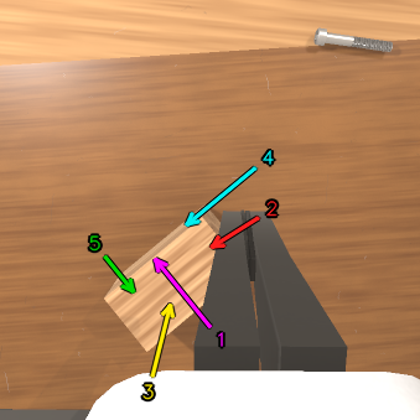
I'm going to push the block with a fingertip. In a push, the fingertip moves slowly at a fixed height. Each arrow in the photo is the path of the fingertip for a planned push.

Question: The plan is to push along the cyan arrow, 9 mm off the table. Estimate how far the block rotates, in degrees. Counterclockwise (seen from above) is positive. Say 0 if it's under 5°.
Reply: 18
